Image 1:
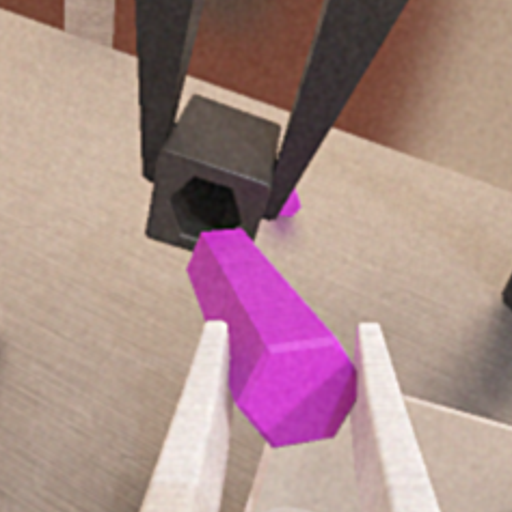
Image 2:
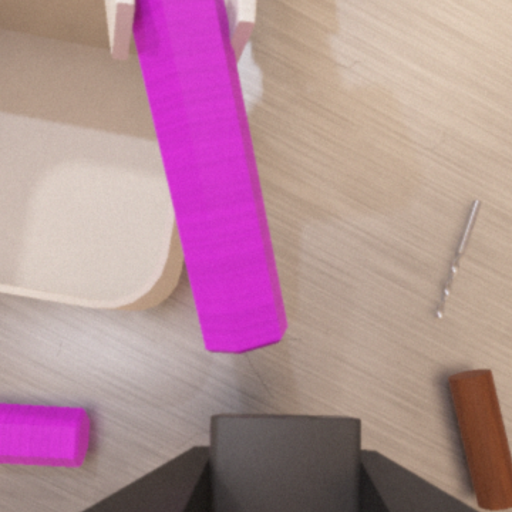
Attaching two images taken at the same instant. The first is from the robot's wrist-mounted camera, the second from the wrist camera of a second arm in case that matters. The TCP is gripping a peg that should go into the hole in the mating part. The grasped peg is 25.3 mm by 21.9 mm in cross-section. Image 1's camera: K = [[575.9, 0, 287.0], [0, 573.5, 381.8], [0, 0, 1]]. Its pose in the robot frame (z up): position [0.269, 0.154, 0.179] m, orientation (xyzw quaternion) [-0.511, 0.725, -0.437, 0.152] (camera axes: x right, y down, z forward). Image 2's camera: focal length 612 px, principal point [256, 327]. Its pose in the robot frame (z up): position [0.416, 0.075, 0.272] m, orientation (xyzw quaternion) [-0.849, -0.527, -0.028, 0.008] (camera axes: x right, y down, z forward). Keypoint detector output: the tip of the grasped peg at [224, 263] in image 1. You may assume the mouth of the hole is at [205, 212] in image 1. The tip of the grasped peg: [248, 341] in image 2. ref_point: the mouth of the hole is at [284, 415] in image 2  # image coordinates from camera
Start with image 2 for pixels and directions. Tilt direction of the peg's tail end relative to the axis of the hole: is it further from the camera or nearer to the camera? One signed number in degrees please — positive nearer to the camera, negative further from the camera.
21
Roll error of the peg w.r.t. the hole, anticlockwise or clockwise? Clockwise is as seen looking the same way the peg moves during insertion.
Anticlockwise
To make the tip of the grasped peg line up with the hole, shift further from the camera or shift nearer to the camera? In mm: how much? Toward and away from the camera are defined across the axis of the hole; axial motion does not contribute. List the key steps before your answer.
Image 2: tip at [248, 341], hole at [284, 415]
Image 1: tip at [224, 263], hole at [205, 212]
Let g be the gap along the axis, d the offset away from image 2's camera, and s the offset to the right in image 2
s ≈ -10.5 mm
In image 2 it looks 20.6 mm out along the axis: 1.0 g + 0.02 d = 20.6
In image 1 it looks 12.8 mm out along the axis: 0.48 g + 0.87 d + 0.08 s = 12.8
Solving: g = 20.5 mm, d = 4.4 mm
Answer: 4.4 mm nearer
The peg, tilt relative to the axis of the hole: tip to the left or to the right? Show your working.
Tip at [248, 341]
50 mm back along its center line: [210, 164]
If it were straight, that would be at [252, 173]
The difference has a component of 37.4 px to the left
At about 3.55 px/mm, that's 37.4 / 3.55 = 10.5 mm
Its tail end leans asin(10.5 / 50) = 12° that way, so its tip points to the right
Answer: Right
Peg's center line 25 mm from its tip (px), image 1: [237, 286]
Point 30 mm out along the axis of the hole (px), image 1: [189, 258]
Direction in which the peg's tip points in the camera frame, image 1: [-0.25, -0.44, 0.86]
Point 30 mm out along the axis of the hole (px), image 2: [286, 307]
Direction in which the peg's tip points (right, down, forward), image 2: [0.20, 0.95, 0.23]
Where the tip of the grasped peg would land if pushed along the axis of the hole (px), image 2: [247, 414]
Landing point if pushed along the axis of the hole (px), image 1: [232, 232]
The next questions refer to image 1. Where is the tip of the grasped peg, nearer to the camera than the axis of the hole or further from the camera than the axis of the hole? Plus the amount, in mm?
3.9 mm further
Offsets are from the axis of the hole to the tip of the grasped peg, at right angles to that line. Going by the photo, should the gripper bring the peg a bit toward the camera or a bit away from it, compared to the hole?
A bit toward the camera, 3.9 mm.
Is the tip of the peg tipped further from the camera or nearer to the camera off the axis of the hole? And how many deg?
21 degrees further
